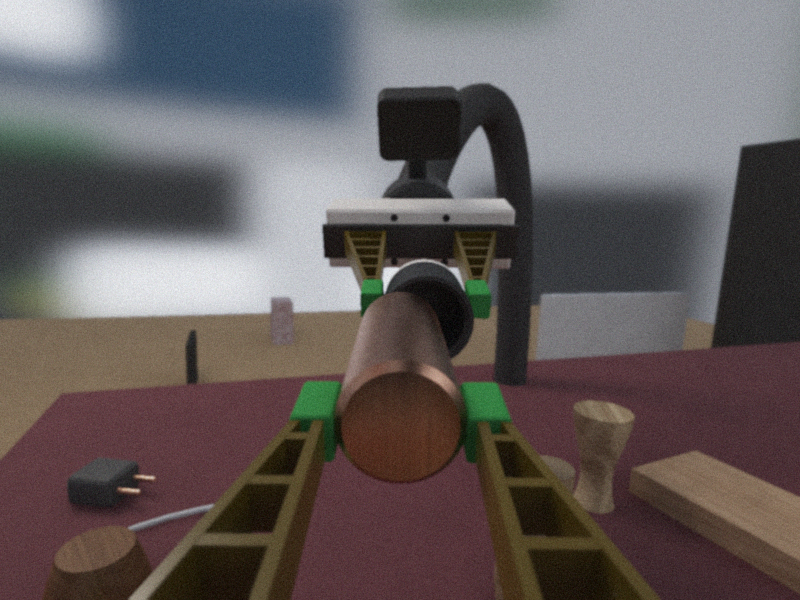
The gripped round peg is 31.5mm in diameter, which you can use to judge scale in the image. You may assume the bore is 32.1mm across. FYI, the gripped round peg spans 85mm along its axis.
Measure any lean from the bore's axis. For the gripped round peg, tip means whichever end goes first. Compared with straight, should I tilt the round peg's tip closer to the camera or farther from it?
Closer to the camera.
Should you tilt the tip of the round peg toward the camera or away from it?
toward
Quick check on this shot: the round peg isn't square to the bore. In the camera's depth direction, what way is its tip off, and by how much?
Away from the camera, 2°
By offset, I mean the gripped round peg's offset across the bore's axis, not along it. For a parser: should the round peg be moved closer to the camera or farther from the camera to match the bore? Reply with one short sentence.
It should be moved farther from the camera.
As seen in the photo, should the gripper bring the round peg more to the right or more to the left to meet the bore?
It should bring it more to the right.
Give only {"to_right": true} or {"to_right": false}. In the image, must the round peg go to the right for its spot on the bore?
{"to_right": true}
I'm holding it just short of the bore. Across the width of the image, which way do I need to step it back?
To the right.
